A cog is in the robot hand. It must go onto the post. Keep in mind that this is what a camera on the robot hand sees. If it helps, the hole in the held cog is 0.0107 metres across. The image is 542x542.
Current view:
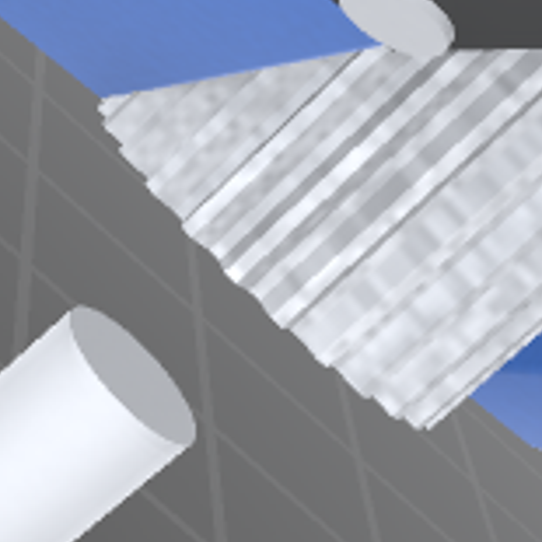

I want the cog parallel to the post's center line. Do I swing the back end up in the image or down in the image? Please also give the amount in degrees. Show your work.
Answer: Leading end at (263, 259)
10 mm back along its center line: (398, 132)
If it were straight, that would be at (403, 139)
The difference has a component of 8.3 px up in the image
At about 18.72 px/mm, that's 8.3 / 18.72 = 0.4 mm
Its back end leans asin(0.4 / 10) = 2° that way, so its leading end points down in the image
Answer: 2 degrees down
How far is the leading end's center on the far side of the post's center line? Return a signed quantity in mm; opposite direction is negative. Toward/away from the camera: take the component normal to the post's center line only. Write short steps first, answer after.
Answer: Leading end at (263, 259), post at (133, 374)
Gap along the axis ≈ 10.5 mm
Pushed straight on, it lands at (127, 376)
Its miss has a component of 5.3 px toward the camera
Scale that way ≈ 5.42 px/mm
Offset = 5.3 / 5.42 = 1.0 mm
Answer: -1.0
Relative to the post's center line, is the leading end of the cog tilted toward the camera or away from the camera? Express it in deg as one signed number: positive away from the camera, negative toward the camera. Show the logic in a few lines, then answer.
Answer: If it were straight, the cog would be seen about 76° from end-on
It's seen about 82° from end-on
Its back end leans 82 - 76 = 6° away from the camera, so its leading end points toward the camera
Answer: -6
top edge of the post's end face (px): (73, 308)
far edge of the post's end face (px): (153, 357)
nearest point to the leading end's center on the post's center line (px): (268, 258)
